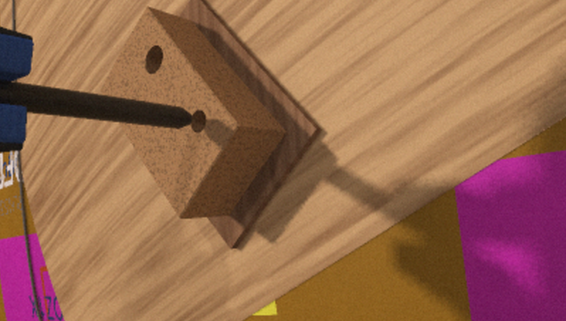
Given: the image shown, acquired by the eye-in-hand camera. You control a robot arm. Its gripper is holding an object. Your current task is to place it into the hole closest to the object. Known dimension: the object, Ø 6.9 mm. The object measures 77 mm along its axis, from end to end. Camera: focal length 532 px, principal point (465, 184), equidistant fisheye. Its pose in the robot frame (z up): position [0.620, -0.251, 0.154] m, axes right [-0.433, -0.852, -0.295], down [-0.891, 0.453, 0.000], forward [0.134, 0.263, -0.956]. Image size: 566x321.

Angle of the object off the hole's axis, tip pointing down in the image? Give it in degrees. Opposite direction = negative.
0

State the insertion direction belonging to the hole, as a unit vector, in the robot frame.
[0.00, 0.00, -1.00]

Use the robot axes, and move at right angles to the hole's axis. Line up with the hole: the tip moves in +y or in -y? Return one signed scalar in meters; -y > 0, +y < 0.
-0.001

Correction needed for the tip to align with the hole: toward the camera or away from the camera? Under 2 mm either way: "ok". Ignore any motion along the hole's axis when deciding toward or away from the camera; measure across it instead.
ok

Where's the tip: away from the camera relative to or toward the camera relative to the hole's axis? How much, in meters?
toward, 0.001 m

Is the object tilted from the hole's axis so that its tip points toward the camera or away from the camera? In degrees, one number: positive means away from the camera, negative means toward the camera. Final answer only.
0

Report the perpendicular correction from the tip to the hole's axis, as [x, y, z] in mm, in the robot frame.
[0.3, 0.8, 0.0]

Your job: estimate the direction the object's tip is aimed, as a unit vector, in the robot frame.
[0.00, 0.00, -1.00]
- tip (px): (188, 119)
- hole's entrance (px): (198, 121)
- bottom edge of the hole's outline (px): (196, 132)
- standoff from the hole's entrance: 0.006 m
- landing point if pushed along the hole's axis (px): (200, 120)
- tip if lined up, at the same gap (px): (186, 119)
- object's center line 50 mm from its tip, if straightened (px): (54, 101)
